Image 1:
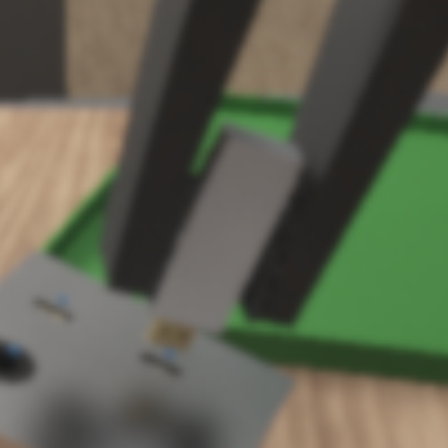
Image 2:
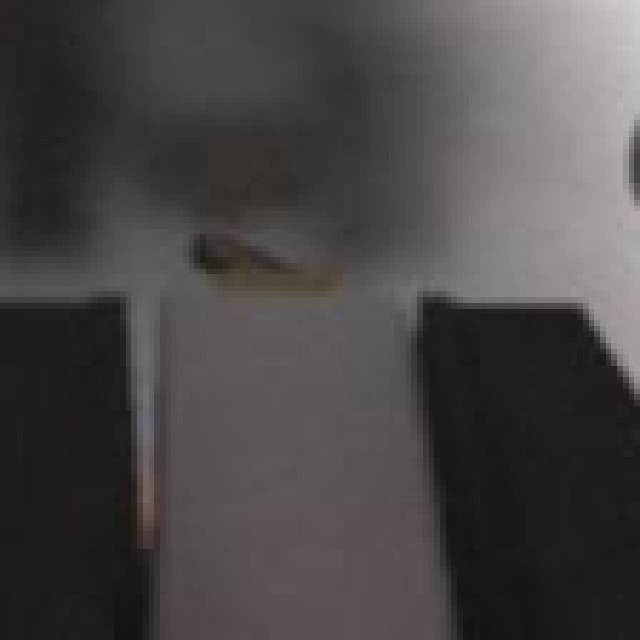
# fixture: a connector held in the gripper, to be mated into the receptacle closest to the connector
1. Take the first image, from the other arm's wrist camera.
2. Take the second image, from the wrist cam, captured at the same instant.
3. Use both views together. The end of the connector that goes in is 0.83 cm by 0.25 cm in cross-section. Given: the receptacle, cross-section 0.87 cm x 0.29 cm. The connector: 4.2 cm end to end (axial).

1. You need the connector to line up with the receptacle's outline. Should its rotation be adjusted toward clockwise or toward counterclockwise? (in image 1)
It should be adjusted toward clockwise.
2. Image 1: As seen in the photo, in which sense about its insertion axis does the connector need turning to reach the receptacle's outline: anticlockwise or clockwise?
clockwise
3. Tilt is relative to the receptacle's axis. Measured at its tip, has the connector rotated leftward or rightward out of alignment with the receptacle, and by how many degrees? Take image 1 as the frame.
Leftward, 3°
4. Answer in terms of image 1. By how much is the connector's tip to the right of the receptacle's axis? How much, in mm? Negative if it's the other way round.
0
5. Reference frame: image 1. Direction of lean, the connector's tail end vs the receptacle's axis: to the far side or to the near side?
Far side
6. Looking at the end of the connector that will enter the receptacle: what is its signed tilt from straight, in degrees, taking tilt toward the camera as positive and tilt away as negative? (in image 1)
6°
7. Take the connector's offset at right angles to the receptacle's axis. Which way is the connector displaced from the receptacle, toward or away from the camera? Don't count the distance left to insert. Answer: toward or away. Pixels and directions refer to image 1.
toward
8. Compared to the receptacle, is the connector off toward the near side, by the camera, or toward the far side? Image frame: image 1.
Toward the near side, 2 mm.
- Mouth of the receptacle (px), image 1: (161, 364)
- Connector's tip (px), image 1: (166, 344)
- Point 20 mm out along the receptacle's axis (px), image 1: (196, 277)
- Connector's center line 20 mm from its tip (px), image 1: (209, 252)
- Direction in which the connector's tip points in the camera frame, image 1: [-0.44, 0.76, 0.48]
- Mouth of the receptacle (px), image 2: (251, 270)
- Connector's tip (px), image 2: (279, 286)
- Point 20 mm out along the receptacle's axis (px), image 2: (286, 433)
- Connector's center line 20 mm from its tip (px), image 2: (288, 485)
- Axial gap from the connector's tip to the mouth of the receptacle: 6 mm
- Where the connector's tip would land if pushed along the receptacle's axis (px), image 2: (269, 244)
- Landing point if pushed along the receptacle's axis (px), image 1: (156, 370)
